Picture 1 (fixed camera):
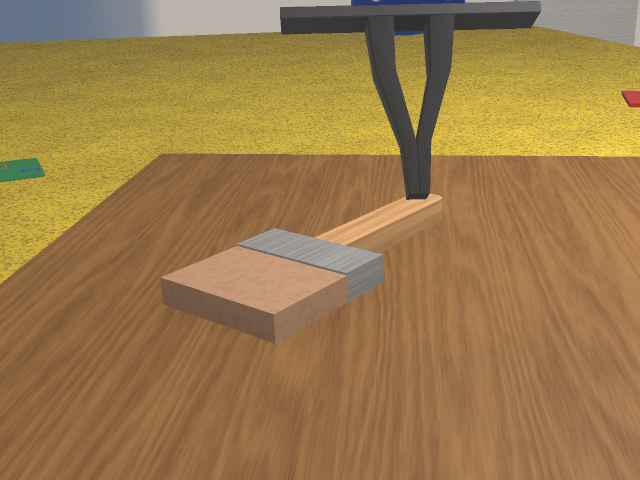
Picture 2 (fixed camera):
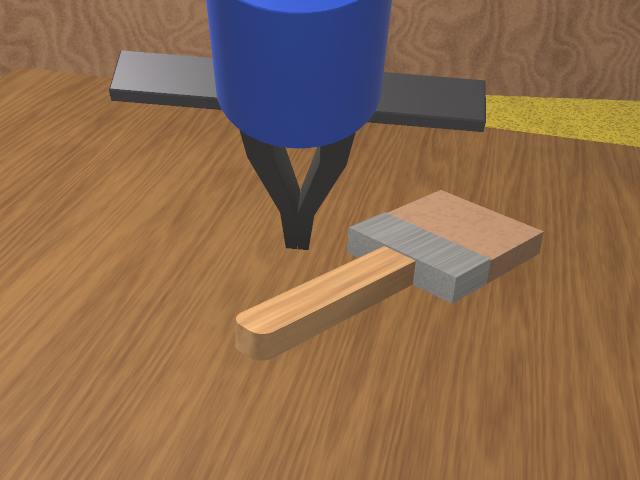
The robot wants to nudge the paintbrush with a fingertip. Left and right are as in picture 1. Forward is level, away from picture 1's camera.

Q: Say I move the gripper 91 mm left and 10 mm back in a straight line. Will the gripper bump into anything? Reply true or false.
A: false
